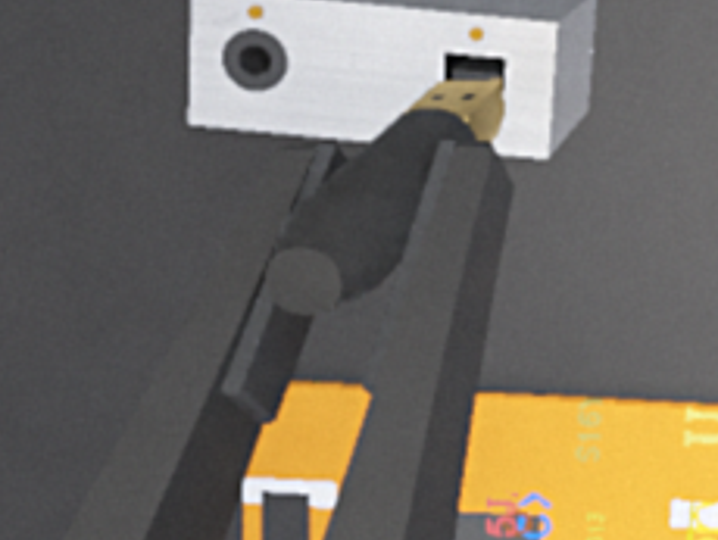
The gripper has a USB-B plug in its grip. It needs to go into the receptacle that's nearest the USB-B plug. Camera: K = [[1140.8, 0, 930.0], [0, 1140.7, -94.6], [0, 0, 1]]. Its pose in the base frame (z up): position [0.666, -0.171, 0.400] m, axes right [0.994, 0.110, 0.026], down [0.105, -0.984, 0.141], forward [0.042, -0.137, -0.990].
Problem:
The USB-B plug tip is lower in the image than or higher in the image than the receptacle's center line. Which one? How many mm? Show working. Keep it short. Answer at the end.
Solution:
Tip at (473, 107), receptacle at (474, 81)
Gap along the axis ≈ 9.8 mm
Pushed straight in, it lands at (501, 84)
Its miss has a component of 2.8 px toward the bottom of the picture
Scale that way ≈ 7.32 px/mm
Offset = 2.8 / 7.32 = 0.4 mm
Answer: 0.4 mm lower
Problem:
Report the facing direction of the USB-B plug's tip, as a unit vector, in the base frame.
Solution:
[0.00, 0.07, -1.00]
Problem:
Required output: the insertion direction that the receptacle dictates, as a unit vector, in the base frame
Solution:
[0.00, 0.00, -1.00]
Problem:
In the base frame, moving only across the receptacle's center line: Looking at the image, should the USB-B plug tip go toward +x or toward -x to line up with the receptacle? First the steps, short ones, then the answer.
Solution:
Move to the right ≈ -3.5 mm, along [0.99, 0.11, 0.00]
Move toward the bottom of the picture ≈ -0.4 mm, along [0.11, -0.99, 0.00]
x: -3.5 × 0.99 + -0.4 × 0.11 = -3.5 mm
Answer: -x
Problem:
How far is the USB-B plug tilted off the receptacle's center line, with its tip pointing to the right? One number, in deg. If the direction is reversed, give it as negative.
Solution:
0
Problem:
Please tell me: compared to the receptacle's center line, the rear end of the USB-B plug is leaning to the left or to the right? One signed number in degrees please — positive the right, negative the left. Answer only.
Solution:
0
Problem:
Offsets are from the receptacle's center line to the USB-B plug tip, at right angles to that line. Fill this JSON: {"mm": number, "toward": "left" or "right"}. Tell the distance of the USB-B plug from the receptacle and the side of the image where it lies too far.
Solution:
{"mm": 3.5, "toward": "right"}
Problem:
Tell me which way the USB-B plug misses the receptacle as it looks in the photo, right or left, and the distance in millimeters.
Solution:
Right, 3.5 millimeters
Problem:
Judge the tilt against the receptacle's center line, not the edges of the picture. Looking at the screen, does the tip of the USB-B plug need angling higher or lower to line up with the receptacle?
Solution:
Lower
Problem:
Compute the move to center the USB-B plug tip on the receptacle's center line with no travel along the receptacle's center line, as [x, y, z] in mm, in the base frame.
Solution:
[-3.6, 0.0, 0.0]
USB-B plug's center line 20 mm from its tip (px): (403, 179)
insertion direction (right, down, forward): [-0.03, -0.14, 0.99]
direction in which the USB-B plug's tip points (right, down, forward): [-0.02, -0.21, 0.98]
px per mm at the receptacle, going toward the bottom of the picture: 7.3
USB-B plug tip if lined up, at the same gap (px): (444, 105)
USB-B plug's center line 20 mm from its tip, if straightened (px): (404, 167)
